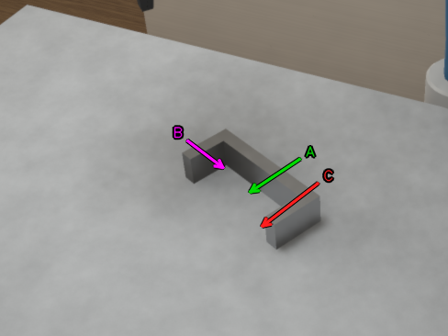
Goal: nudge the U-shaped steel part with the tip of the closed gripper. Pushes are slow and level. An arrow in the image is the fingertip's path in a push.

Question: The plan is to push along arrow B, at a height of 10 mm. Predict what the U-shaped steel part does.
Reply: It slides along with almost no turn.
